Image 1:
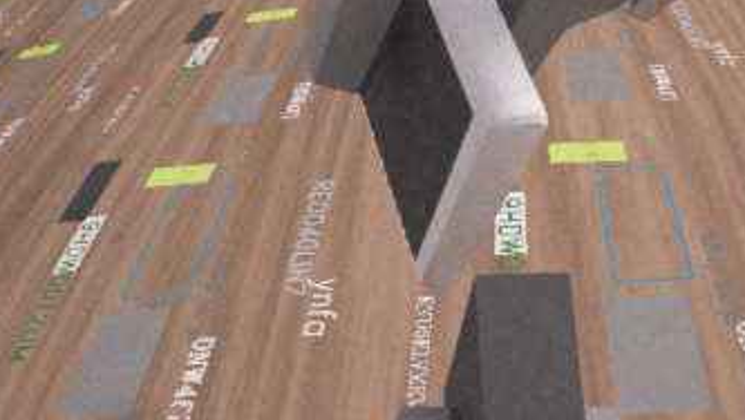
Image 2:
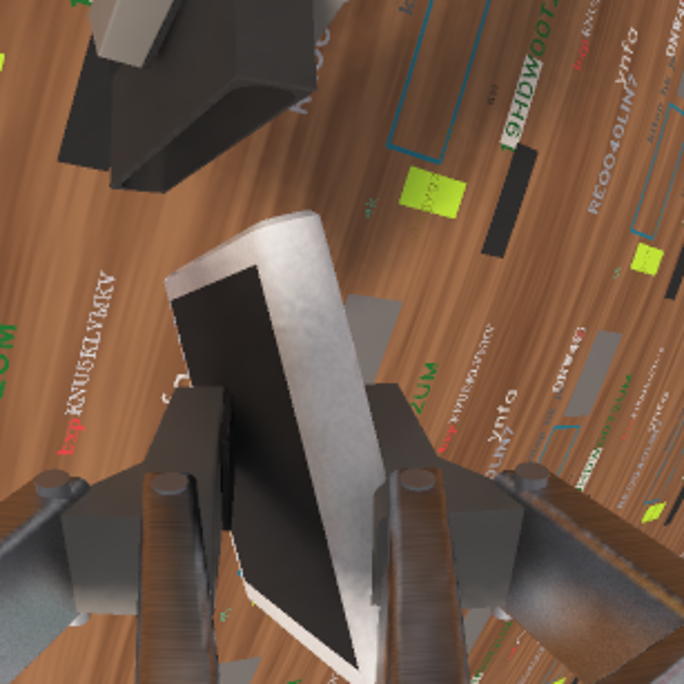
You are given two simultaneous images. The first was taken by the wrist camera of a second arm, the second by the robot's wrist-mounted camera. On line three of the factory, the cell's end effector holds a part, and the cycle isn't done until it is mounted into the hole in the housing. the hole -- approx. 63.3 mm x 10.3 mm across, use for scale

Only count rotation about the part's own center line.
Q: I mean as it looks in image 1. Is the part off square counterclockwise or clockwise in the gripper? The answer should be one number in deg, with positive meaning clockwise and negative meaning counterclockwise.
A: -19.9
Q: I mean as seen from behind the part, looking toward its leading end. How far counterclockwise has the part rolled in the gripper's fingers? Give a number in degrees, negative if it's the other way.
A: -19.9
